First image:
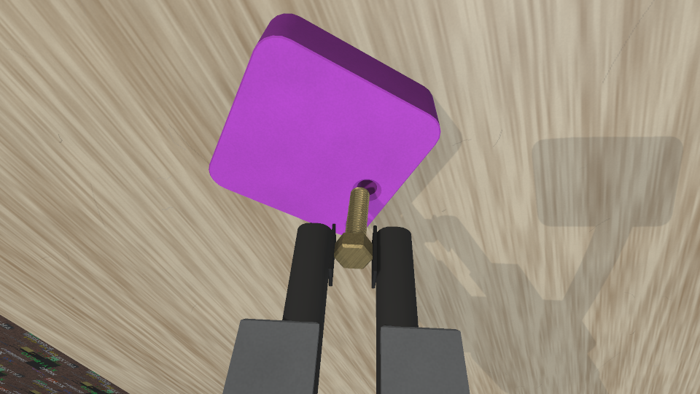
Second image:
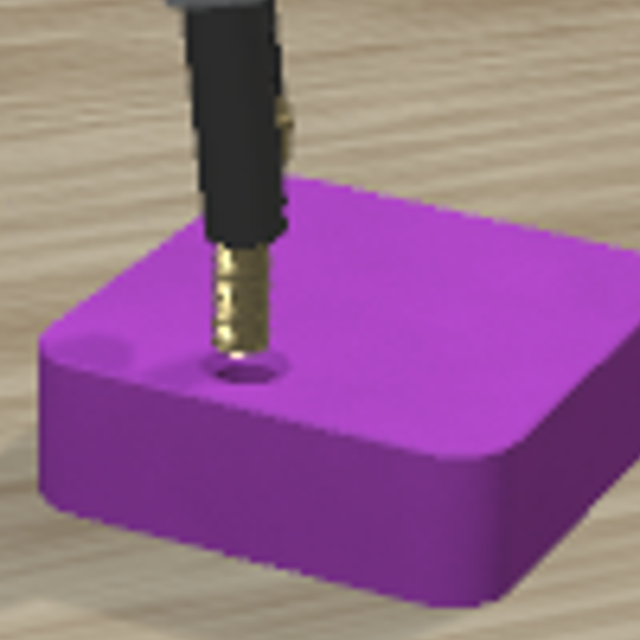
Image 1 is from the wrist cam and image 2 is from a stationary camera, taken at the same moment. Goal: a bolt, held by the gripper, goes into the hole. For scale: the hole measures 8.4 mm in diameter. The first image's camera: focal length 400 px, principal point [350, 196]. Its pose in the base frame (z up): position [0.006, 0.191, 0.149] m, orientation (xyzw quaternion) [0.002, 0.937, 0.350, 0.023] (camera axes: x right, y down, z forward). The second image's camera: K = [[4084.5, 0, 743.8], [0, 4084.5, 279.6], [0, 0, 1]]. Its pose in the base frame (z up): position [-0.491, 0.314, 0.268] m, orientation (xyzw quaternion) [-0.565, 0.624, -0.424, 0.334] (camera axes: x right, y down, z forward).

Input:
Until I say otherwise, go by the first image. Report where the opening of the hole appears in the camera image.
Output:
[366, 190]
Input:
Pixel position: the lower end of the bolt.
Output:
[360, 193]
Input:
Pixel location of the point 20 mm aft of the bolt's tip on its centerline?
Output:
[356, 228]
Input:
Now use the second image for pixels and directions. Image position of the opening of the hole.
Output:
[246, 364]
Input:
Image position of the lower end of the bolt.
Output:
[241, 346]
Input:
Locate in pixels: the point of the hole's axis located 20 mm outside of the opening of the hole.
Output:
[248, 229]
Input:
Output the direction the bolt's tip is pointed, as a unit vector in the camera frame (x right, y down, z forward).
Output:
[-0.06, 0.93, 0.37]
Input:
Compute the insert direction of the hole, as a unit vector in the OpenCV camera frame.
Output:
[-0.06, 0.91, 0.42]
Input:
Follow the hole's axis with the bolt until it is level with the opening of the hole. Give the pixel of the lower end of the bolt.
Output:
[240, 355]
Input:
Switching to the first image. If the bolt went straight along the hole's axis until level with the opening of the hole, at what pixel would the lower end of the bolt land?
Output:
[360, 191]
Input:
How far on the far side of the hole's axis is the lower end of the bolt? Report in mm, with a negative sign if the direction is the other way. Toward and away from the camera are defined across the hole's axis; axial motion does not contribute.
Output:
+1
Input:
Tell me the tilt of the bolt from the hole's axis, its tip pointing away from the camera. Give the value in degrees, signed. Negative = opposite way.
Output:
0
